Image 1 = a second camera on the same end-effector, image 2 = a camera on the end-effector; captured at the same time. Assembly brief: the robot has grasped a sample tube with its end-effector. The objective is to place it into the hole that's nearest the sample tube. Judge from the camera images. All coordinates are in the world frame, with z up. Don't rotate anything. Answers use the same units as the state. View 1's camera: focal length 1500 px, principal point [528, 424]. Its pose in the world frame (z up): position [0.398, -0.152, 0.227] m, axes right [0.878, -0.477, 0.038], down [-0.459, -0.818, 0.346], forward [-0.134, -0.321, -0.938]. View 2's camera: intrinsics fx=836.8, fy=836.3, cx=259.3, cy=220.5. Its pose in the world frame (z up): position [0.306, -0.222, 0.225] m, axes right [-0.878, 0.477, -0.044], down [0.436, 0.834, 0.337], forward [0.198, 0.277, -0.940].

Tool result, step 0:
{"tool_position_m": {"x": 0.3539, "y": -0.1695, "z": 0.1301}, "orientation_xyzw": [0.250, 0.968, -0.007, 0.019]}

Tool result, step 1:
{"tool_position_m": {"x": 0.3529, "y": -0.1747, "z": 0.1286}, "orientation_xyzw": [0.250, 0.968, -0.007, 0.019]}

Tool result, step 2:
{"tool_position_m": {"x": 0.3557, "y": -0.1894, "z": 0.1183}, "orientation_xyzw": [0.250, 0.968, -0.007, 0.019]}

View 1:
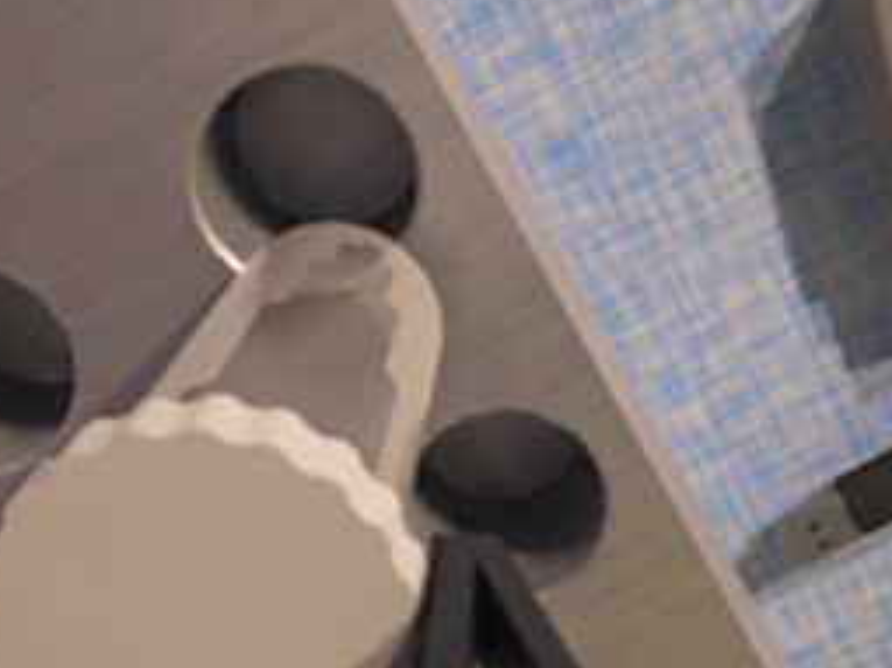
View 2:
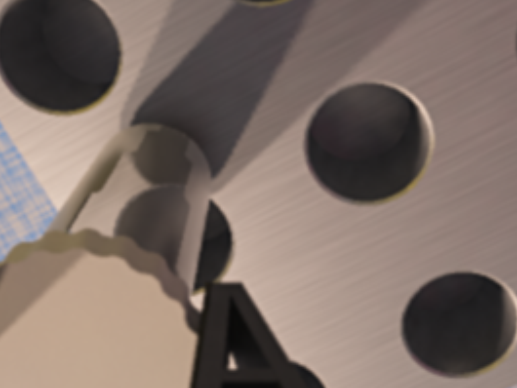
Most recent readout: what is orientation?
[0.250, 0.968, -0.007, 0.019]
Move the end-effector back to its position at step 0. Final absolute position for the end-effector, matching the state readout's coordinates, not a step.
{"x": 0.3539, "y": -0.1695, "z": 0.1301}
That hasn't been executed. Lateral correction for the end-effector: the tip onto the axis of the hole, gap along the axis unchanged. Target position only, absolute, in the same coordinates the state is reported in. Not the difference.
{"x": 0.3607, "y": -0.1732, "z": 0.1183}
